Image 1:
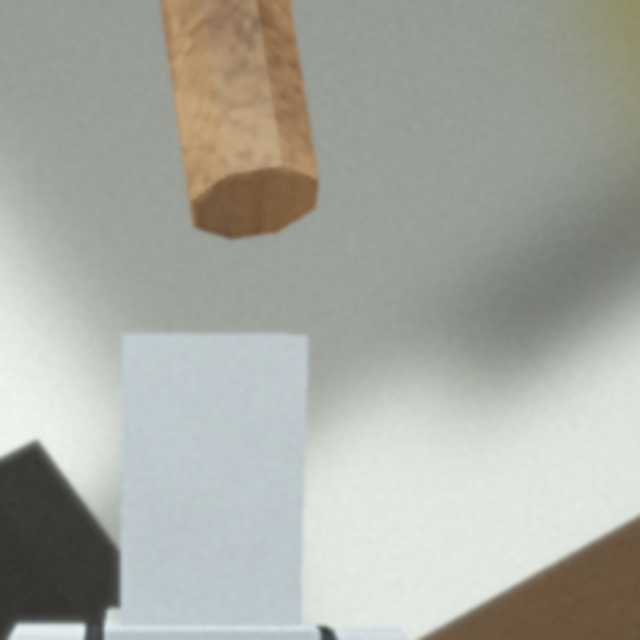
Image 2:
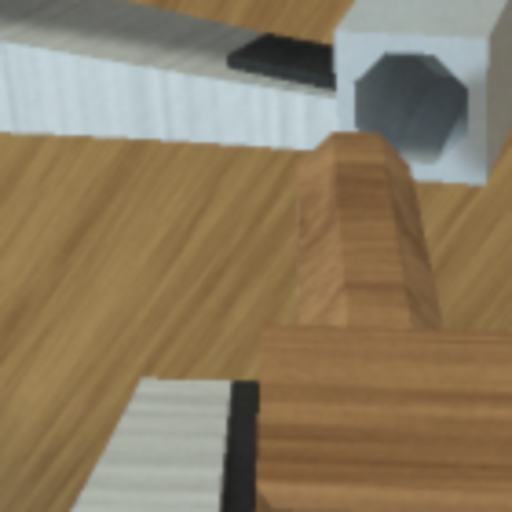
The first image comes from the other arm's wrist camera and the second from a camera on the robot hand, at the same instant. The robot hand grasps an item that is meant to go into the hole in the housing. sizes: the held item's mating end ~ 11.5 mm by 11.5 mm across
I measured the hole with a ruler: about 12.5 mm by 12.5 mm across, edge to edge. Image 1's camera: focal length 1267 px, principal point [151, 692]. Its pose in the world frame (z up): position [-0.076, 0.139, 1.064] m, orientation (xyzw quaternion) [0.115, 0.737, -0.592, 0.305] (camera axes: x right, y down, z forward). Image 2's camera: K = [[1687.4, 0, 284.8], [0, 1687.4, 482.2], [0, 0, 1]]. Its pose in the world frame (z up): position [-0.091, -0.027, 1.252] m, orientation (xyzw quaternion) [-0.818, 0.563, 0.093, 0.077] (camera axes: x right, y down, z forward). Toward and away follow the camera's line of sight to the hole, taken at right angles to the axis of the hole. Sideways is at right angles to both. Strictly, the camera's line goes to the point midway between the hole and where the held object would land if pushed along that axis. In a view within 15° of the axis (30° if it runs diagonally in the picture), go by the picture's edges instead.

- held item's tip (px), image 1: [254, 208]
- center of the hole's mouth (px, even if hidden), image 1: [209, 344]
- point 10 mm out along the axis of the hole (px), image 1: [210, 234]
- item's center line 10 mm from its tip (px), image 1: [239, 106]
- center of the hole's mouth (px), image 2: [410, 109]
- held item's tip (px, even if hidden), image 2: [353, 185]
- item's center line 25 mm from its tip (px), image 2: [362, 270]
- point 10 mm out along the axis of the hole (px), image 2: [389, 147]
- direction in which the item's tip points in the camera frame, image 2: [0.00, -0.46, 0.89]
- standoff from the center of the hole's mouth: 11.6 mm
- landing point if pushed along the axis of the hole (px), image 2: [379, 139]
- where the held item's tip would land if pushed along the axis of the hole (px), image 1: [252, 340]

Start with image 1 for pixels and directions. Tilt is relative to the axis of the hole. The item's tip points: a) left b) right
b

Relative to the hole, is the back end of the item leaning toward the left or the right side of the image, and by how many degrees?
Toward the left side, 9 degrees

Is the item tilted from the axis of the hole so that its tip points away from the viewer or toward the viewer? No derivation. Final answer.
toward

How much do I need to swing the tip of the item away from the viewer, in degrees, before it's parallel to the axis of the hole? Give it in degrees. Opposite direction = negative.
+16

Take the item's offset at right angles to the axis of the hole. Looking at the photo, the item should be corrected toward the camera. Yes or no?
No

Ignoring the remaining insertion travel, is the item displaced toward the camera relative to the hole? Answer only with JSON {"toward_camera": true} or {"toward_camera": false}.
{"toward_camera": true}

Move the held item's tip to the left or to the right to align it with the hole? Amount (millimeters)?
left, 4.1 mm

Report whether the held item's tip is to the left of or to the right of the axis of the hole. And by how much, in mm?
right, 4.1 mm
